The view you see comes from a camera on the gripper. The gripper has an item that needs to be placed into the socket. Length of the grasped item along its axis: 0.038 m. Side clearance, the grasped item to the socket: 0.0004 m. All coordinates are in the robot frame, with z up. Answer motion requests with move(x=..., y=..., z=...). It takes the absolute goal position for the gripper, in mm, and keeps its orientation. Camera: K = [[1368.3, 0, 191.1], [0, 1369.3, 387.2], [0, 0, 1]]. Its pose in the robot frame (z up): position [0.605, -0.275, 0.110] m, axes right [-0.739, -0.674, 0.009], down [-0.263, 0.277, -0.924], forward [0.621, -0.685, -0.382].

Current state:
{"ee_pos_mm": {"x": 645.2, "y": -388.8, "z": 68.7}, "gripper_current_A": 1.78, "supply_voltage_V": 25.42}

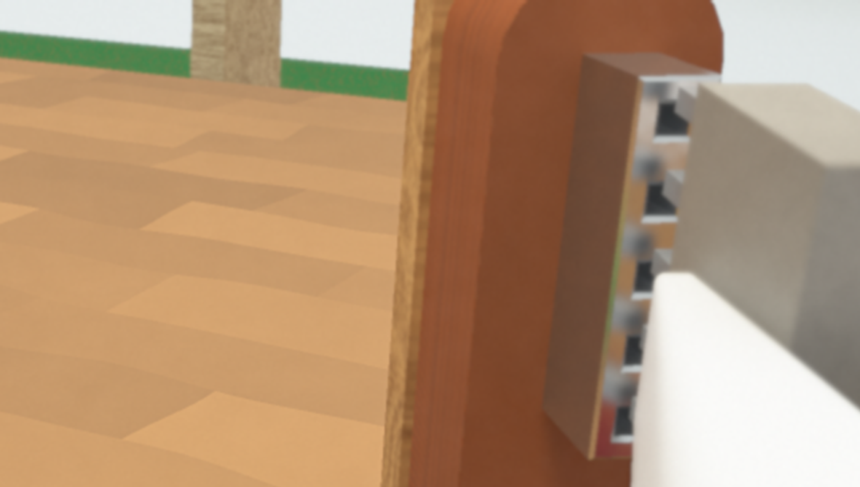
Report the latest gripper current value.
1.78 A
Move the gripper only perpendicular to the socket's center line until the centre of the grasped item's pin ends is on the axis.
move(x=645.0, y=-389.0, z=66.0)
